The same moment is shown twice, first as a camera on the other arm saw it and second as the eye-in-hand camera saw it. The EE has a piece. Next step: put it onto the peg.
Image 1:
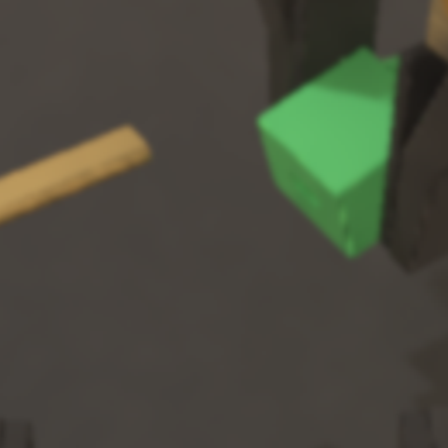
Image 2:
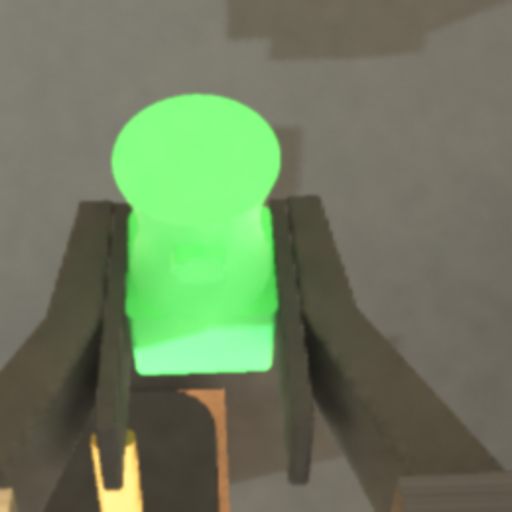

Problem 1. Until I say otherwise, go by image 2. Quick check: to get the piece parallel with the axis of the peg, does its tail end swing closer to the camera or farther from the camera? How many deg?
14 deg farther

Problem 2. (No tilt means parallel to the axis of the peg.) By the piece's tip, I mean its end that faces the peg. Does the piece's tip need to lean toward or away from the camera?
It needs to lean toward the camera.
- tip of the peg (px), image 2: (113, 438)

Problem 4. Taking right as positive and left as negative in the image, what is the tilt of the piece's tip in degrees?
2°

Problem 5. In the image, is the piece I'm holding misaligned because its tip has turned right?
Yes
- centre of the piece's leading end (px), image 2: (203, 320)

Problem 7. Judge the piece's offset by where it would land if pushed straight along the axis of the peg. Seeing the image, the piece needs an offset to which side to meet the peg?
The left

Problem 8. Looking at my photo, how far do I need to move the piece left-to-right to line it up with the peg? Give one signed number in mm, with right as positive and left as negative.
-12.3 mm
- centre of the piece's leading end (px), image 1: (304, 189)
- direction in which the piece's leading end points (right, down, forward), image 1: [-0.80, 0.55, -0.23]
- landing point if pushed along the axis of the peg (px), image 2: (204, 395)
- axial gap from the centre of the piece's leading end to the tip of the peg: 15.3 mm
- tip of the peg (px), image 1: (138, 143)
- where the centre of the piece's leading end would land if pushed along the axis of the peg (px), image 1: (193, 241)
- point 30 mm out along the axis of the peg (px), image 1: (347, 55)

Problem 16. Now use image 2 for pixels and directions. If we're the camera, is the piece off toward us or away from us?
away from us

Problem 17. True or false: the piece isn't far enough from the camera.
False
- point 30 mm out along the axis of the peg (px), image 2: (93, 280)
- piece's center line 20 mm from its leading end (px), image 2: (200, 241)
